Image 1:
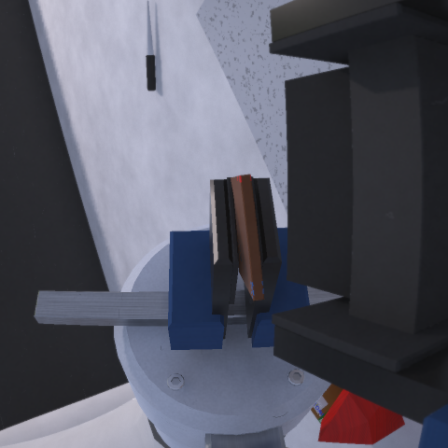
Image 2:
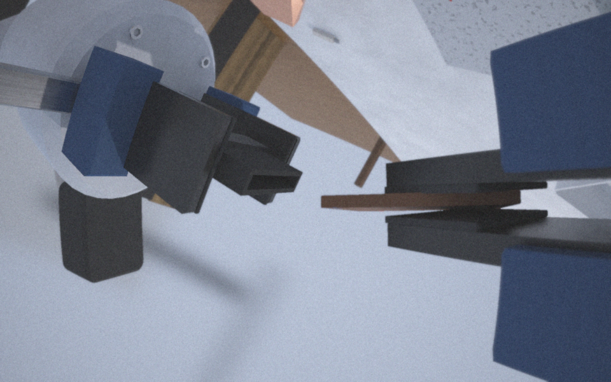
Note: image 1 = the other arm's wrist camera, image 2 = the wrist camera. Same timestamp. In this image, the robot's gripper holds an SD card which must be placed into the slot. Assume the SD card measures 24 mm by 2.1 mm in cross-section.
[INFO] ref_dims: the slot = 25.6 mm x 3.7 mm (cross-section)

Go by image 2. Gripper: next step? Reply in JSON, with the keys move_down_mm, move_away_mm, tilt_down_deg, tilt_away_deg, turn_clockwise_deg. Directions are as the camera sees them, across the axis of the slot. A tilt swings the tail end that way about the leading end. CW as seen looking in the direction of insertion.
{"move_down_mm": 2.9, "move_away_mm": 12.3, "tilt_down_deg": 28, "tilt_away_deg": 10, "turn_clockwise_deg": -5}
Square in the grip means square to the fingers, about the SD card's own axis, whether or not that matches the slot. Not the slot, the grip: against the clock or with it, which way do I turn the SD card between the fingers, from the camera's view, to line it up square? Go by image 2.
against
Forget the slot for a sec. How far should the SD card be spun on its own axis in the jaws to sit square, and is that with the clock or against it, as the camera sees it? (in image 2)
5.4 degrees against the clock
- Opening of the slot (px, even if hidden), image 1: (304, 180)
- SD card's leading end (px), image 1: (252, 238)
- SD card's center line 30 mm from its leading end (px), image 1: (238, 226)
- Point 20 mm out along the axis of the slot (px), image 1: (229, 177)
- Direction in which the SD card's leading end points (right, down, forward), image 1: [-0.09, -0.04, -0.99]
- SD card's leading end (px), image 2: (343, 204)
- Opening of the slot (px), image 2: (276, 182)
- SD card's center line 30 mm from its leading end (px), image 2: (497, 201)
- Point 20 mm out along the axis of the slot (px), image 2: (344, 221)
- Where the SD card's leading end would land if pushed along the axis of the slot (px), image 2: (262, 160)
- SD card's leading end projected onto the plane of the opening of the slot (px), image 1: (329, 254)
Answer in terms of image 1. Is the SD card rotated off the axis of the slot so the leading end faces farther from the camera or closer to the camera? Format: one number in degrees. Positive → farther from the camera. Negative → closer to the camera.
-29.4
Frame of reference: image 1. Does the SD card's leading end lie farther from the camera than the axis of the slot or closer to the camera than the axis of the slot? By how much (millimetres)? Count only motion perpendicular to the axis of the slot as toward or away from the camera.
Farther, 7.3 mm
